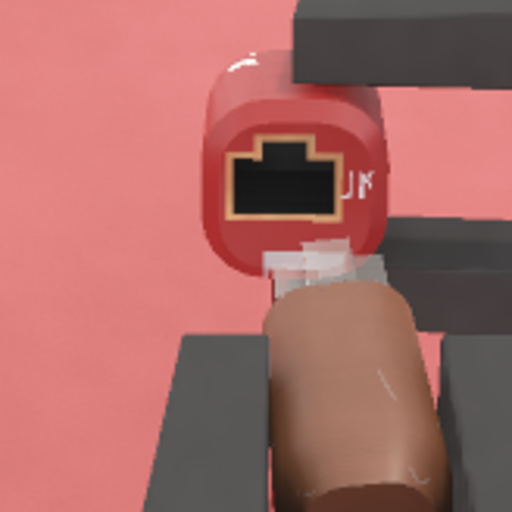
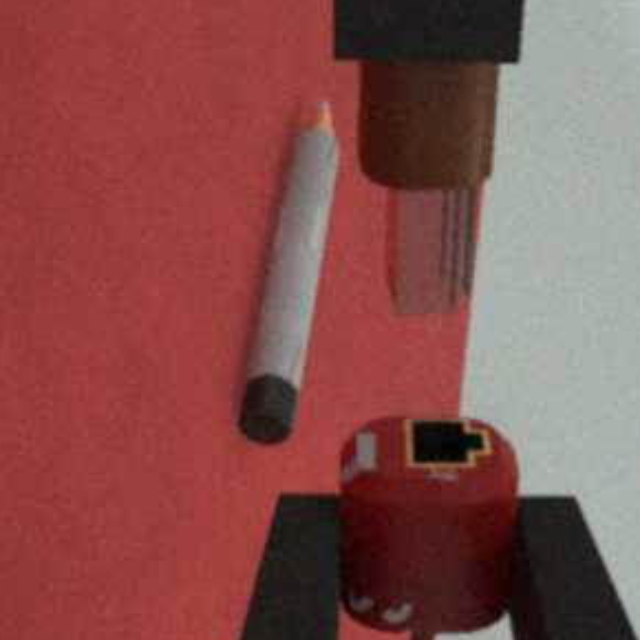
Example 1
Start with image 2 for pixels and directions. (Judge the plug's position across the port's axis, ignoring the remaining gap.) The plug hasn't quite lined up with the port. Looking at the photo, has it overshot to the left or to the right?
It has overshot to the left.
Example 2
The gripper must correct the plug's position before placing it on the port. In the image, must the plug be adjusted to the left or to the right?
To the right
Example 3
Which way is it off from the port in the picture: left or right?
Left
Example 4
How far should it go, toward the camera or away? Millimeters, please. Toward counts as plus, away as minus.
-5.0 mm
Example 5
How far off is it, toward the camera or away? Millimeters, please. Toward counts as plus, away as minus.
+5.0 mm
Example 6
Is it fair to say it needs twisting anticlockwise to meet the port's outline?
No
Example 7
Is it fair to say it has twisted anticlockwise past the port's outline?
Yes
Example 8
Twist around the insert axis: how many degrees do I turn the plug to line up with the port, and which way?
6.2°, clockwise
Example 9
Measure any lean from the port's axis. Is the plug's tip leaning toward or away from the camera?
It's leaning away from the camera.
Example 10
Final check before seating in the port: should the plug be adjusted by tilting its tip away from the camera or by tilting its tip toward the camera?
It should be adjusted by tilting its tip 2.2° toward the camera.
